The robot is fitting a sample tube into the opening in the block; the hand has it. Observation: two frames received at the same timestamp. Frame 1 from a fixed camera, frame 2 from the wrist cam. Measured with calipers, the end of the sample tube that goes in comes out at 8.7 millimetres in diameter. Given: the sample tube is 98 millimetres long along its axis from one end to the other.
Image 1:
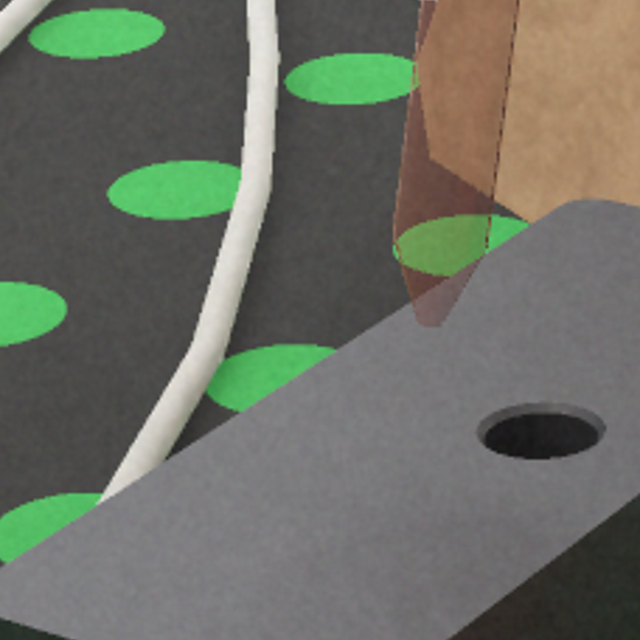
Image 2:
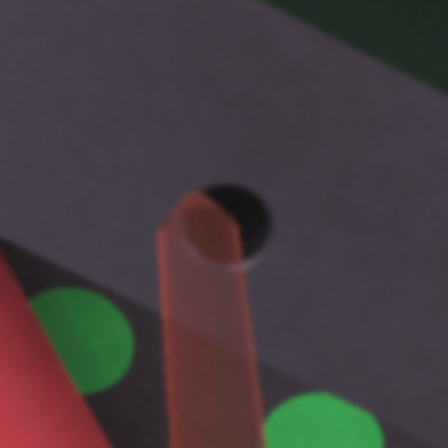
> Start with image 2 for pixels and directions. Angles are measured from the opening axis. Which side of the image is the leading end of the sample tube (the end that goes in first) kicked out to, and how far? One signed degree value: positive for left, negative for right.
10.2°
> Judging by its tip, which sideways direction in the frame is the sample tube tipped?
Left
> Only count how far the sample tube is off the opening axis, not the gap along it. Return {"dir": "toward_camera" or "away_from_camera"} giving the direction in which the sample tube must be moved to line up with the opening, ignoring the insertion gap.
{"dir": "away_from_camera"}
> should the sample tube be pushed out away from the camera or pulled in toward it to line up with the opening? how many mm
pushed out away from the camera, 9 mm
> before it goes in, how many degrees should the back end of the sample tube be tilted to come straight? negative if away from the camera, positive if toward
+6.7°
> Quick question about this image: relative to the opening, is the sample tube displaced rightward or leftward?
It's displaced leftward.
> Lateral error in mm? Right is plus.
-4 mm
